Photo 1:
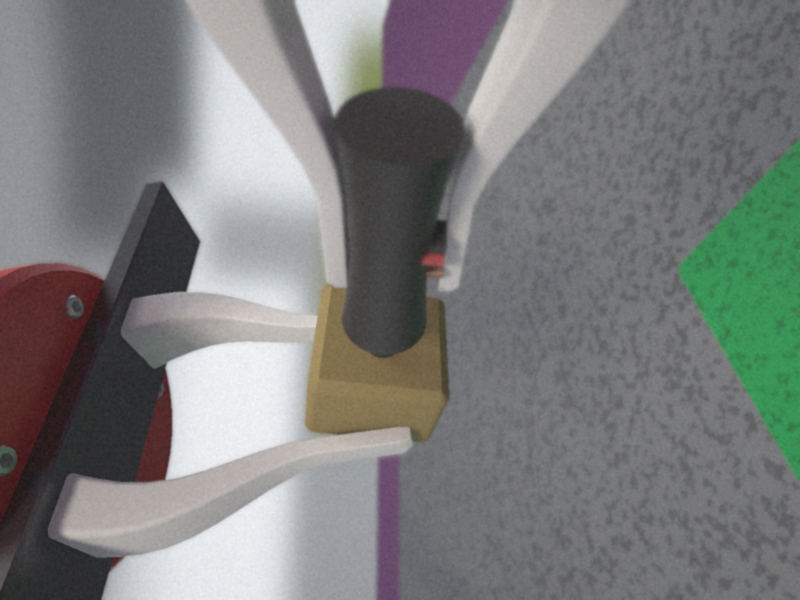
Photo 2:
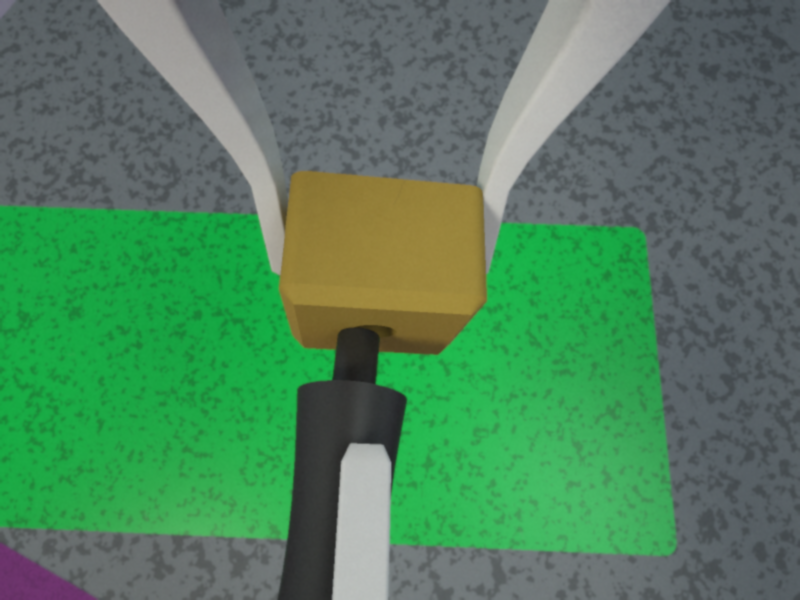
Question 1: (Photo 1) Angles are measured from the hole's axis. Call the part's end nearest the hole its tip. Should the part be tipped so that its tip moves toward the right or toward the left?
Its tip should move toward the left.
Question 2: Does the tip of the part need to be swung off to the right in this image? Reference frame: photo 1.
No.
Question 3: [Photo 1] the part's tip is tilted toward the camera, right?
no
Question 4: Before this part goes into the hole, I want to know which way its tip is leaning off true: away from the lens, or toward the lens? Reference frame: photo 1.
Away from the lens
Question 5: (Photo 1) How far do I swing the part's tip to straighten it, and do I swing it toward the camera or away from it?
4°, toward the camera
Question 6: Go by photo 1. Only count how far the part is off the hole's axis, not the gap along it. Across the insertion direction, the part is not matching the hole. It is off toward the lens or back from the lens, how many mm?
Toward the lens, 1.8 mm.
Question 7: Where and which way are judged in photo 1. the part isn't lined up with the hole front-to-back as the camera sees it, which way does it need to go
back, away from the camera
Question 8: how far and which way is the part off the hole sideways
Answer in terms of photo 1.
1.1 mm right
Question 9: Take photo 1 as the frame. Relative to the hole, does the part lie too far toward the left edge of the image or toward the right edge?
It lies too far toward the right edge.
